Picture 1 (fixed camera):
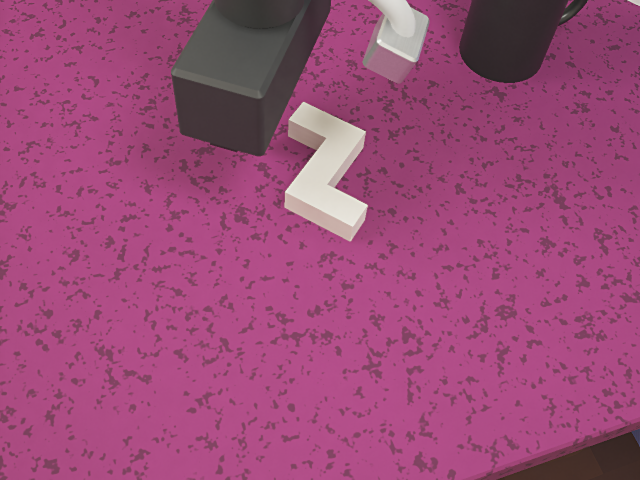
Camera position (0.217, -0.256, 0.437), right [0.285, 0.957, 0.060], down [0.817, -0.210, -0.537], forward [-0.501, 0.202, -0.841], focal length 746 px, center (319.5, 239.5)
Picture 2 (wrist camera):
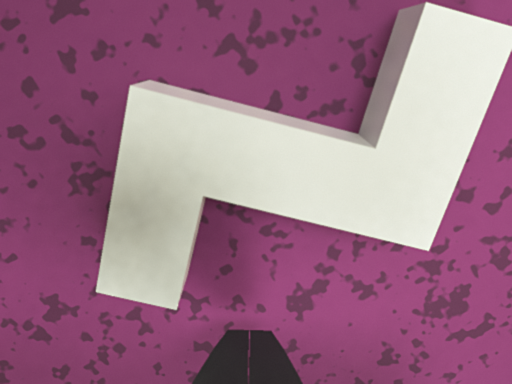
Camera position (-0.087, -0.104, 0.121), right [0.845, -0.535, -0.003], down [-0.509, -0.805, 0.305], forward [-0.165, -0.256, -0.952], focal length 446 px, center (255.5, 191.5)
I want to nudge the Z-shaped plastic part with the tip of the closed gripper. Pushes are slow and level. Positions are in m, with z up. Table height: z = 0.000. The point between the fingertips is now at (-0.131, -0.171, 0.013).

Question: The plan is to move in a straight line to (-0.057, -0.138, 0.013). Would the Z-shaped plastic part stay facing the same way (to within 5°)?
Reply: No.

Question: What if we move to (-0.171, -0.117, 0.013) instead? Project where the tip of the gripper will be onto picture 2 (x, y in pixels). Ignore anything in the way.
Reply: (18, 265)
